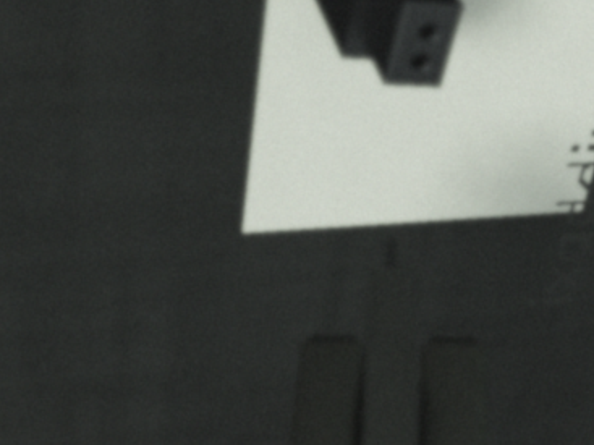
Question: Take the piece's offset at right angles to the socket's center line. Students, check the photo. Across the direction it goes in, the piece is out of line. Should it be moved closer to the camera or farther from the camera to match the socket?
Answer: Closer
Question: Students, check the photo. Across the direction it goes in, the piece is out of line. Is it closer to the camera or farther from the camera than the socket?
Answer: Farther
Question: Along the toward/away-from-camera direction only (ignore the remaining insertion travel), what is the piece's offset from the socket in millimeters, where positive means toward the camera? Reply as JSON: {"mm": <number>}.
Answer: {"mm": -20.1}
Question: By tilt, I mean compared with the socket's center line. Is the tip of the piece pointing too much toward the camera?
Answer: No
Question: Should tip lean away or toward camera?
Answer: toward
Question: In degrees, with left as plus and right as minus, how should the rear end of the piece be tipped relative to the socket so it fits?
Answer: -11.9°
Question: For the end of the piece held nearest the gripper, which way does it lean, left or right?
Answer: left
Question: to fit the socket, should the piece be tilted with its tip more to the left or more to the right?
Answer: left
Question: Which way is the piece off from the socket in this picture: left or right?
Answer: left
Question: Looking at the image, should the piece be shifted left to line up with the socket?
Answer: No
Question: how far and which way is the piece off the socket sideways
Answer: 12.5 mm left
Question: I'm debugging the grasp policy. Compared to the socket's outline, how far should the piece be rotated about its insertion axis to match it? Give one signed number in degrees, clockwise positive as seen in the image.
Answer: 13.6°
